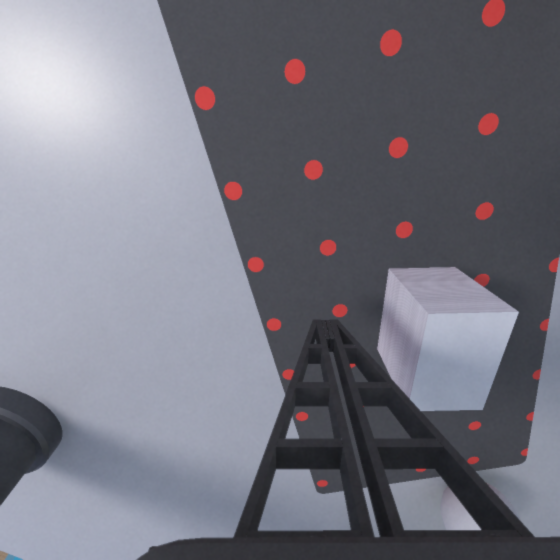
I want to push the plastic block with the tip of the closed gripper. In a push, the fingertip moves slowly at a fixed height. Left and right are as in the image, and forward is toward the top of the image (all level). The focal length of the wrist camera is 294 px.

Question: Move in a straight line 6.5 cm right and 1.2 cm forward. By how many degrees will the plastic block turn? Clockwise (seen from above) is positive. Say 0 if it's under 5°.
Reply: 26

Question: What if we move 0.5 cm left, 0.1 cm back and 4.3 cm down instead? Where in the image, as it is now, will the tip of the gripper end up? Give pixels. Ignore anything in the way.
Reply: (308, 291)

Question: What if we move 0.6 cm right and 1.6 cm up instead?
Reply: (342, 345)
